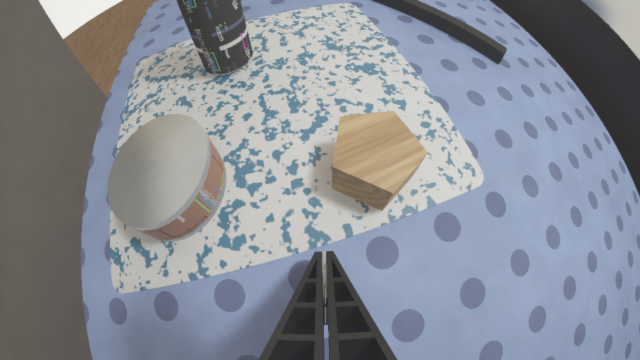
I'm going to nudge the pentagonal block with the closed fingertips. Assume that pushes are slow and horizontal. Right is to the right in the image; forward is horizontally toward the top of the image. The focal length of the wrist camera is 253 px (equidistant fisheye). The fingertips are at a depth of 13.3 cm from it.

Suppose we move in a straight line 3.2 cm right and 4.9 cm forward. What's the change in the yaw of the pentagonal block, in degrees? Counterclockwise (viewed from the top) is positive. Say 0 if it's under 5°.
14
